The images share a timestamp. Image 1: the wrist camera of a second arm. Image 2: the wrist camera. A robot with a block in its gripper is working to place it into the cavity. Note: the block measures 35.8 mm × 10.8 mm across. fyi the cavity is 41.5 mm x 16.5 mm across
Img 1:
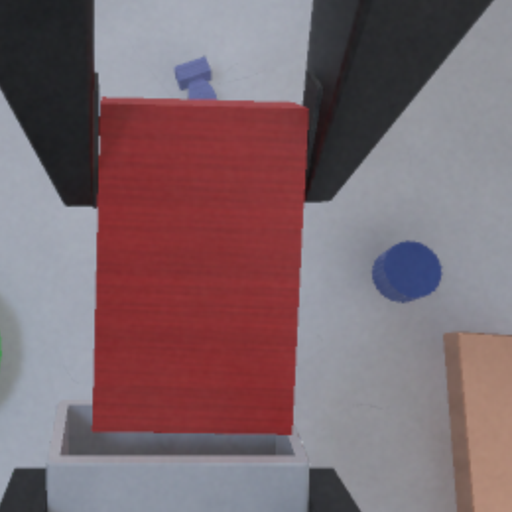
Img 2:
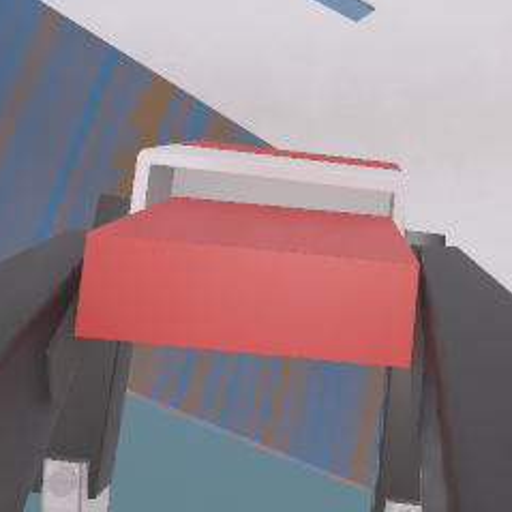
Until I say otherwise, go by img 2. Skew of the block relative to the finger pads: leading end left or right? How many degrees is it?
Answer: Left, 1.7 degrees

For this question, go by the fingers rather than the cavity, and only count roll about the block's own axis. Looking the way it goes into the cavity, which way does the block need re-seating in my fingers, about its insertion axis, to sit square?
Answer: Counterclockwise

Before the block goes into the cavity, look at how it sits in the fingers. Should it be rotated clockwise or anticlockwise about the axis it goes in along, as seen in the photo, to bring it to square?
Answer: It should be rotated anticlockwise.

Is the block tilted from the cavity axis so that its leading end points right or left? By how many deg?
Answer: Left, 1.8 degrees

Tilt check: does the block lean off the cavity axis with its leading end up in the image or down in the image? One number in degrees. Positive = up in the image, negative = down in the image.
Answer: -0.9

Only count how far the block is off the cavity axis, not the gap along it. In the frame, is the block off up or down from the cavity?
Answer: down
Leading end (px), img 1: [189, 417]
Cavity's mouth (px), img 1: [174, 428]
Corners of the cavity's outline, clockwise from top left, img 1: [68, 404], [276, 404], [295, 455], [59, 455]
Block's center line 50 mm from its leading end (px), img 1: [199, 150]
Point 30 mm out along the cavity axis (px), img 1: [175, 274]
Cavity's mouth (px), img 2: [266, 227]
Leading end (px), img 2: [279, 239]
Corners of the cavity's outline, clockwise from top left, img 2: [149, 163], [395, 192], [384, 293], [136, 263]
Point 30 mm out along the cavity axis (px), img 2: [244, 252]
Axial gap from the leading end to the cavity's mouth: 3.1 mm
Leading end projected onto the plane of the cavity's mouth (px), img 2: [280, 237]
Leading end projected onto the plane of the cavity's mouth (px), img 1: [189, 432]

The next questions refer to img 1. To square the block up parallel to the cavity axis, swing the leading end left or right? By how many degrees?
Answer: Right, 1.6 degrees

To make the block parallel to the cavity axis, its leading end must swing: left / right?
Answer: Right
